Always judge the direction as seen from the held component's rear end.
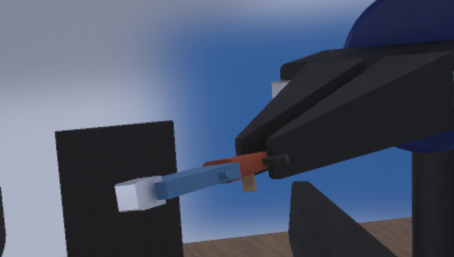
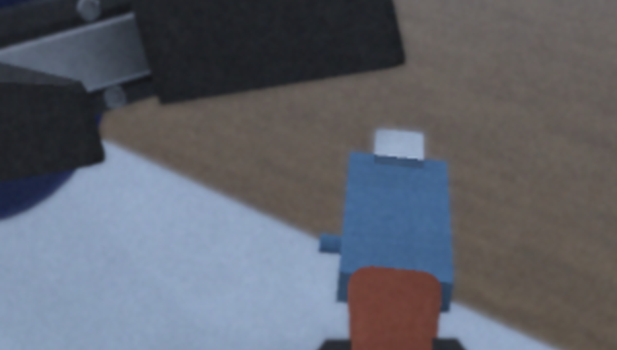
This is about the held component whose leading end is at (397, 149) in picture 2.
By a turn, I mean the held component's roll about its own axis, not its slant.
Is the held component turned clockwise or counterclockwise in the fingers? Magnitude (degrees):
Clockwise, 7 degrees
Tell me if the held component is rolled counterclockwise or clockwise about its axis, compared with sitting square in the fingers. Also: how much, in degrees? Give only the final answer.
Clockwise, 7 degrees
